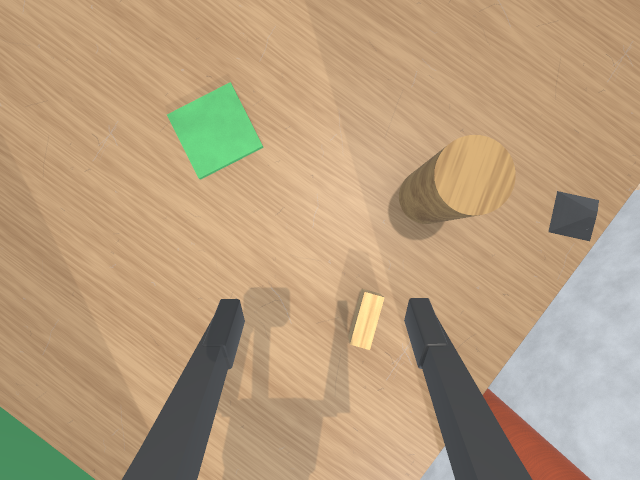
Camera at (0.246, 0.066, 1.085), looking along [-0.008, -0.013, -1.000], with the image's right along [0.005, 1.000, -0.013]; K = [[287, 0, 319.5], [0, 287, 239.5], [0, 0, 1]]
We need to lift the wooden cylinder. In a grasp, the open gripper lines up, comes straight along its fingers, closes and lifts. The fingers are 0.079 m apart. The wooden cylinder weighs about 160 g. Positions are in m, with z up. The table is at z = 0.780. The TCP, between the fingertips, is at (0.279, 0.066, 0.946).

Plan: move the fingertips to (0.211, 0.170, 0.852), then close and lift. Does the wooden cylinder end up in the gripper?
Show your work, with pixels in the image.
Open fingertips: (403, 198) and (501, 197)
Their height above the table: 0.072 m
Way in: clear.
The fingers overlap it by 0.031 m from their tips.
Width at the pads: 0.055 m
Once gripped, the pads press on it about 15° from head-on.
Weight: about 160 g
Center of mass: (446, 187)
The pads can hold that.
Answer: Yes.
